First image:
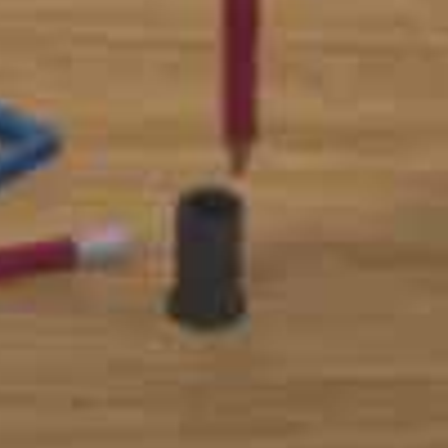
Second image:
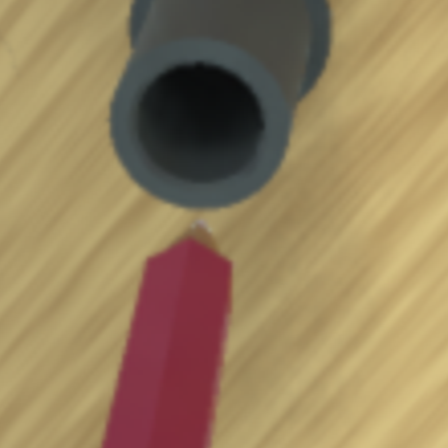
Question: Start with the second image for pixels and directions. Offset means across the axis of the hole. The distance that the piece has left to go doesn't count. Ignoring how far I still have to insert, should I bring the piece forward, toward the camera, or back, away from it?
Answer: I should bring it forward.
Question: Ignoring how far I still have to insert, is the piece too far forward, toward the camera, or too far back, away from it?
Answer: It's too far back.
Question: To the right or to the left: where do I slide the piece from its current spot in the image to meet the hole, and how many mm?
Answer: To the left, 3 mm
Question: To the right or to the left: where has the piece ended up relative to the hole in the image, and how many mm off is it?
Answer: To the right, 3 mm
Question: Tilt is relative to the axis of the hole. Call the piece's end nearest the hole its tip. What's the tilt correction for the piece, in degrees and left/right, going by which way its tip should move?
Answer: 2° right
